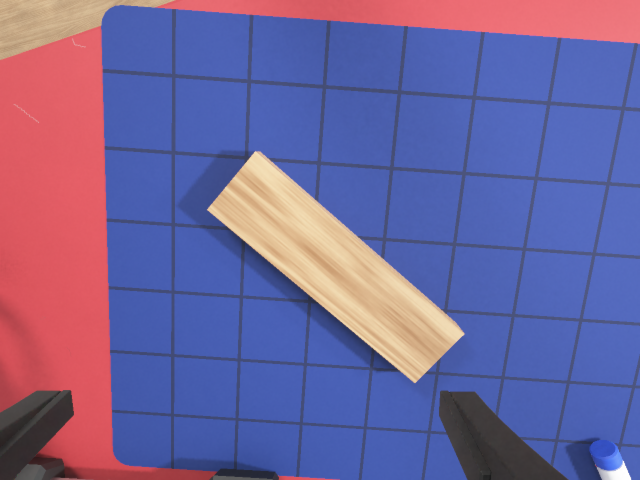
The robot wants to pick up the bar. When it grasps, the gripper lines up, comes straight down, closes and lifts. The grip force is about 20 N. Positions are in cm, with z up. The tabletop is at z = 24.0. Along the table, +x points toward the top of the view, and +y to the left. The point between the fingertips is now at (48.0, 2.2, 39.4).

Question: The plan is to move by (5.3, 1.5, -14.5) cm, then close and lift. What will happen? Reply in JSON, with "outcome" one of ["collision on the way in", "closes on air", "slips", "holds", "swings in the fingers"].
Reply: {"outcome": "slips"}

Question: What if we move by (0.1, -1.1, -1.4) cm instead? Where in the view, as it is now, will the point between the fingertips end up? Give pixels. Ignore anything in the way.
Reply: (301, 372)

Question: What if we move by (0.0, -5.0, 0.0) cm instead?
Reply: (456, 402)

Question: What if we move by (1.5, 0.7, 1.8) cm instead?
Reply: (204, 384)

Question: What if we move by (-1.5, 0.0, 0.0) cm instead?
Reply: (257, 453)

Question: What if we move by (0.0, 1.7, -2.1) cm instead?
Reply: (210, 361)
